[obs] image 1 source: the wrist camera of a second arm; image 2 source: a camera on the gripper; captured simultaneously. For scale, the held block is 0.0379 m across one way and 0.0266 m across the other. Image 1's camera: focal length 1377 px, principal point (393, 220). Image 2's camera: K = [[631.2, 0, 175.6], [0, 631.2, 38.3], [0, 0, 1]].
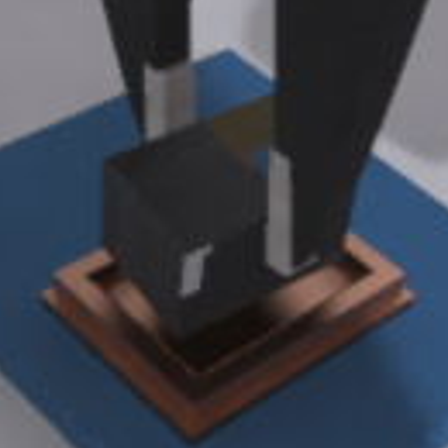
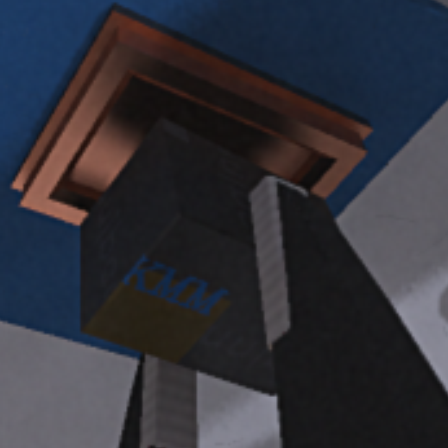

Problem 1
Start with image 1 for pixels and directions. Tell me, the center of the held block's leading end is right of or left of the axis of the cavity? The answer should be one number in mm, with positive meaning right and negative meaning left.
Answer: -2.1
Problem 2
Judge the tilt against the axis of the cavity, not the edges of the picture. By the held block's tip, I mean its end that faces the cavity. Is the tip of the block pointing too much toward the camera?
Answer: No
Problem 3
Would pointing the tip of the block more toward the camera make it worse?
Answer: No
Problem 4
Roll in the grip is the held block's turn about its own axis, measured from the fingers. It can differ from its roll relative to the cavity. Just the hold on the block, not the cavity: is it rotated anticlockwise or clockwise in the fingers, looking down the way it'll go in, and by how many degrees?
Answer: Clockwise, 6°
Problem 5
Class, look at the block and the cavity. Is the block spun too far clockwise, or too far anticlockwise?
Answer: clockwise
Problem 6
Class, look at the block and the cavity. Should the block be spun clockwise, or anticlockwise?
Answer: anticlockwise
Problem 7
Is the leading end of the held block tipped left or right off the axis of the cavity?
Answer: Left
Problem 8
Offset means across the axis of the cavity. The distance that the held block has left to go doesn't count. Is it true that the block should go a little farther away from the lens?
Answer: Yes
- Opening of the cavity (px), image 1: (232, 273)
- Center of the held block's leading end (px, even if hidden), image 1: (222, 254)
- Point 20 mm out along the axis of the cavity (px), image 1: (236, 197)
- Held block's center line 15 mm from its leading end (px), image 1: (229, 201)
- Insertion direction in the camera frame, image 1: [-0.12, 0.74, 0.66]
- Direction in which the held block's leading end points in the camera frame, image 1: [-0.17, 0.67, 0.72]
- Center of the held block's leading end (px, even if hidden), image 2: (204, 208)
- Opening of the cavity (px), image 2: (192, 178)
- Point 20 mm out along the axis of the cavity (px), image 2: (200, 262)
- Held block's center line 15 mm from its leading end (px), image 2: (220, 270)
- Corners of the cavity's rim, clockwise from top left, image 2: (132, 81), (324, 162), (240, 258), (60, 195)
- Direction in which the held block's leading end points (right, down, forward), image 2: [-0.13, -0.44, 0.89]
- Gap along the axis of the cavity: 6.4 mm
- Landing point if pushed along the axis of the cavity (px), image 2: (201, 184)
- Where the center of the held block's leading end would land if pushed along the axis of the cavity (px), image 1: (221, 277)
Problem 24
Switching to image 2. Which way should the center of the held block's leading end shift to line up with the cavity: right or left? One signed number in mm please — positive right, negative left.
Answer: -1.8
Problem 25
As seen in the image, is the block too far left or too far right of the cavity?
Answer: Too far right
